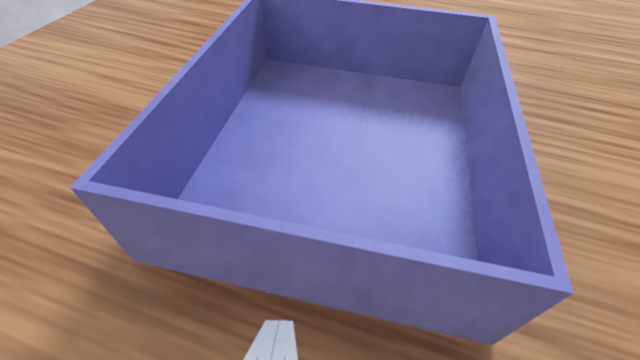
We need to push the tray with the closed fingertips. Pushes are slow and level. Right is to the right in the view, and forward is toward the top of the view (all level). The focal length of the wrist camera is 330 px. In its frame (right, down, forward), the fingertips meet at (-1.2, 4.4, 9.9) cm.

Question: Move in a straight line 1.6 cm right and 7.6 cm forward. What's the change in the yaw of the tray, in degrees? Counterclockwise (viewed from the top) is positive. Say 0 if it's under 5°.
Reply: 0

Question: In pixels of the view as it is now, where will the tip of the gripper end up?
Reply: (328, 151)

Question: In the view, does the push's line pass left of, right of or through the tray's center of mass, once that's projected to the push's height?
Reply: Through it

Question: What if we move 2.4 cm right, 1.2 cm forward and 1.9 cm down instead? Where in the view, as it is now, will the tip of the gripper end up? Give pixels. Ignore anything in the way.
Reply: (351, 310)

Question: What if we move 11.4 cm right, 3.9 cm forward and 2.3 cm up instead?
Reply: (631, 184)

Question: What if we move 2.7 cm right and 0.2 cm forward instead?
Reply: (368, 322)

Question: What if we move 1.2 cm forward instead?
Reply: (282, 288)

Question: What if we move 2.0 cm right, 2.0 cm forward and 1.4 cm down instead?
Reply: (340, 283)

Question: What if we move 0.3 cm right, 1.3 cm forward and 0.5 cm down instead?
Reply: (292, 292)

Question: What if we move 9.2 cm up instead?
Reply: (207, 6)
